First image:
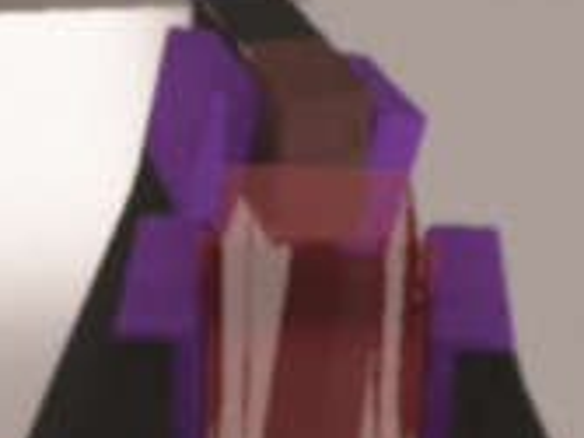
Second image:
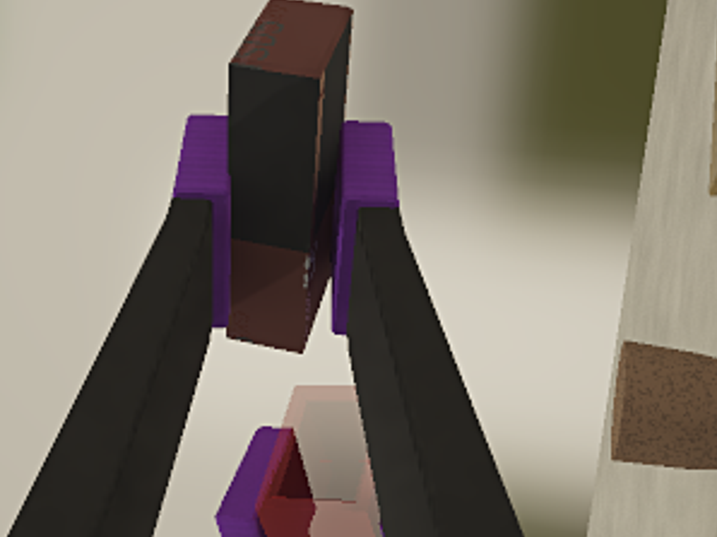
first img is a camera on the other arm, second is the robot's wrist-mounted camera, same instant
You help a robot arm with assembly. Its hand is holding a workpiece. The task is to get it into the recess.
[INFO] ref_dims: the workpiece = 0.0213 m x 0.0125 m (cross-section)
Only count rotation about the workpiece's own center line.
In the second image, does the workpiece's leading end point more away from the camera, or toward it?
away
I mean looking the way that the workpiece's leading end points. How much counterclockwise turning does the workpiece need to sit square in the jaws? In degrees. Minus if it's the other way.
13
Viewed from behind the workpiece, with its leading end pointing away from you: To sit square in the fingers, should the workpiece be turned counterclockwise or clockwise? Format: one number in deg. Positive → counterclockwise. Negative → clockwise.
13
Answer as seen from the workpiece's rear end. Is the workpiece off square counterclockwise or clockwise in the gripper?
clockwise
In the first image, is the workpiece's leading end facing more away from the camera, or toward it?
toward
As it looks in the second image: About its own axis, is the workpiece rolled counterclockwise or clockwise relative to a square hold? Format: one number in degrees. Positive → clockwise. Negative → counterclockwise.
13
